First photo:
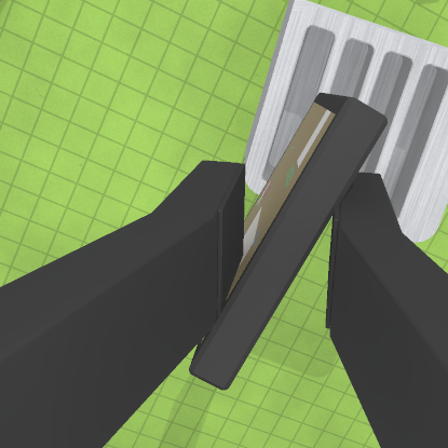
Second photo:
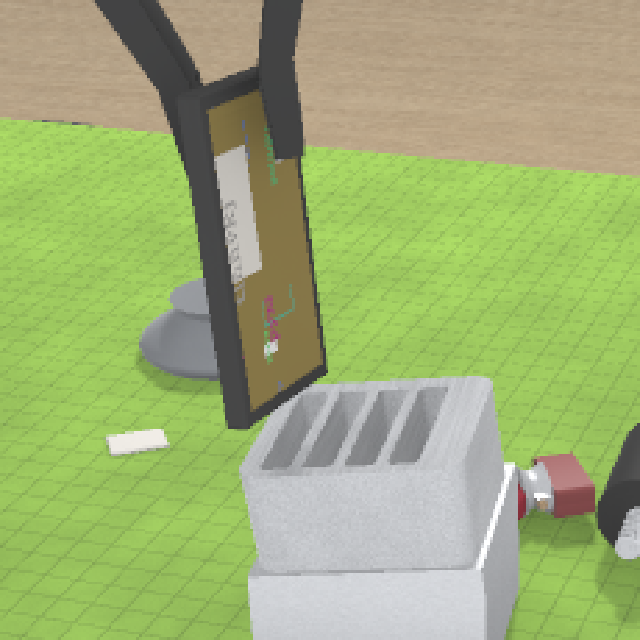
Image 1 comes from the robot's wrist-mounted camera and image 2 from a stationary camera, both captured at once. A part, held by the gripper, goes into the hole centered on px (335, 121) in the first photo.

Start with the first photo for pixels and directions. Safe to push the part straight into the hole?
Not yet. Swing the part's back end 3 degrees to the left and 5 degrees toward the bottom of the picture, pivoting on its tip. Twist it 13 degrees anticlockwise, as seen from its back end. Move the part 16.2 mm to the right and 13.5 mm toward the top of the picture. Then slide it straight in.
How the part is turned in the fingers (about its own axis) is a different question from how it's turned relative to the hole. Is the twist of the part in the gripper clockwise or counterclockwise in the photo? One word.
clockwise
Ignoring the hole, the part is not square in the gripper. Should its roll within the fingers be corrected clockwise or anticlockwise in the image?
Anticlockwise
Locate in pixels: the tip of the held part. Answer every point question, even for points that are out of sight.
(287, 170)
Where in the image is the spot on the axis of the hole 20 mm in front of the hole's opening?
(336, 130)
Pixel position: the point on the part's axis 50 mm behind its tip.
(286, 196)
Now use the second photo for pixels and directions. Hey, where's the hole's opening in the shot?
(336, 426)
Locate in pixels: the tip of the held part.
(279, 400)
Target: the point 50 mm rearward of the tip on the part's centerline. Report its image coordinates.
(257, 247)
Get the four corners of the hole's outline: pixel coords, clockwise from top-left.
(340, 390), (369, 389), (330, 466), (300, 467)
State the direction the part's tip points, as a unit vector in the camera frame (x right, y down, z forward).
[0.08, 0.90, 0.42]
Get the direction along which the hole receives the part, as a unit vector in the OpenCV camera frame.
[0.13, 0.85, 0.51]
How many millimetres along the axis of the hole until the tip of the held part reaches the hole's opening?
18.7 mm
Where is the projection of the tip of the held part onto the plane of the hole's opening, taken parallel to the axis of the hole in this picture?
(290, 452)
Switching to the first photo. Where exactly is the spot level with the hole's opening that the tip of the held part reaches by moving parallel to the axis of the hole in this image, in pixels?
(290, 158)
